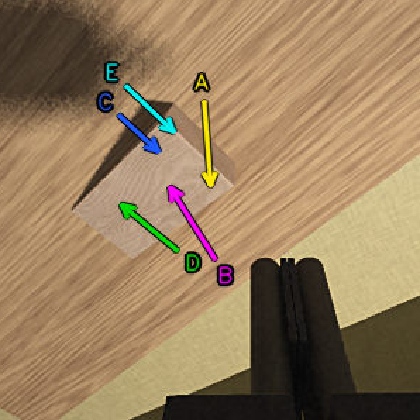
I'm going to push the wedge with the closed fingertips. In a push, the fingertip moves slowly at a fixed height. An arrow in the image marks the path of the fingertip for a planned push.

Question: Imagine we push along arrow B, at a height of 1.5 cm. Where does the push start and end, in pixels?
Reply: From (214, 258) to (170, 187)

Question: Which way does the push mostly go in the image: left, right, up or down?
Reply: up

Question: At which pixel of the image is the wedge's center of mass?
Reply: (163, 179)

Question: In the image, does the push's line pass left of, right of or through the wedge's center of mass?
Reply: Through it

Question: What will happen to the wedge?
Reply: It slides along with almost no turn.
